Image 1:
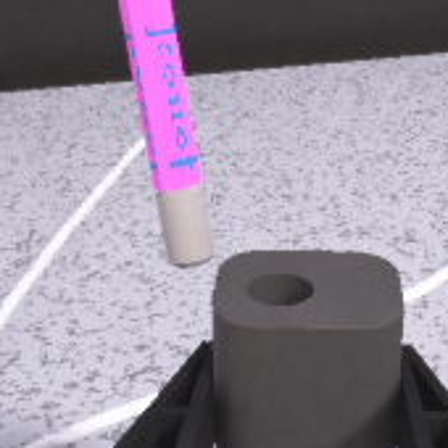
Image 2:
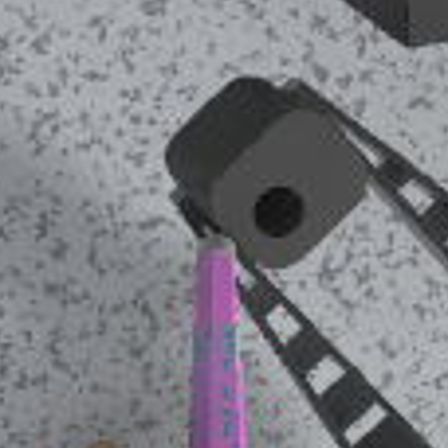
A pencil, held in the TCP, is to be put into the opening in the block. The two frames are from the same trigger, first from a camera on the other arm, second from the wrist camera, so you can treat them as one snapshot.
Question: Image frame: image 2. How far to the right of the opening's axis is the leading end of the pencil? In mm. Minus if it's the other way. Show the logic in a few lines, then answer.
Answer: Leading end at (216, 251), opening at (279, 212)
Gap along the axis ≈ 2.1 mm
Pushed straight in, it lands at (213, 248)
Its miss has a component of 66.1 px to the left
Scale that way ≈ 5.2 px/mm
Offset = 66.1 / 5.2 = 12.7 mm
Final answer: -12.7

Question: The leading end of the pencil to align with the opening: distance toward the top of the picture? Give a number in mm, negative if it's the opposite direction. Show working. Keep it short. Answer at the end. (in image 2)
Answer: Leading end at (216, 251), opening at (279, 212)
Gap along the axis ≈ 2.1 mm
Pushed straight in, it lands at (213, 248)
Its miss has a component of 30.9 px toward the bottom of the picture
Scale that way ≈ 5.13 px/mm
Offset = 30.9 / 5.13 = 6.0 mm
Final answer: +6.0

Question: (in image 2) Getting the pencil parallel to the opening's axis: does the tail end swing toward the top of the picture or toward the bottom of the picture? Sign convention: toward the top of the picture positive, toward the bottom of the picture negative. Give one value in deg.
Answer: -2
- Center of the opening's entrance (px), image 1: (280, 289)
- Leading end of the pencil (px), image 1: (192, 263)
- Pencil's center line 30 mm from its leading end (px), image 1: (156, 66)
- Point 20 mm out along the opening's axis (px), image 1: (280, 164)
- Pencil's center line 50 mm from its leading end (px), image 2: (216, 338)
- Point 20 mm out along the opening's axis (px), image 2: (314, 242)
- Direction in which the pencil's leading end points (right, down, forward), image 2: [-0.01, -0.27, 0.96]
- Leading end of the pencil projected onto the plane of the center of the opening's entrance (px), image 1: (192, 275)

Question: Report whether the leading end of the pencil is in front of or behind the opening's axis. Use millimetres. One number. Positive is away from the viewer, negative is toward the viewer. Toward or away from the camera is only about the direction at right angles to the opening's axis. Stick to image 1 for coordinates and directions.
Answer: +5.1

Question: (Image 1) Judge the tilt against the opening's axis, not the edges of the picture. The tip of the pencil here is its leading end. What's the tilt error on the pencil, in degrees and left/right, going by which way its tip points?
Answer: 9° right

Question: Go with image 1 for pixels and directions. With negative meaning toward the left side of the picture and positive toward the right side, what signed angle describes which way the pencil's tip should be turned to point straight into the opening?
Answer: -9°
